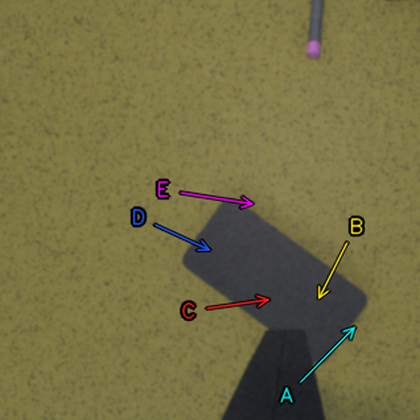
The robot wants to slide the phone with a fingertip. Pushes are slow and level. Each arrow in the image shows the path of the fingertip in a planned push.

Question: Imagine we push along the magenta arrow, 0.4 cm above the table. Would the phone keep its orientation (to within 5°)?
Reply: No.
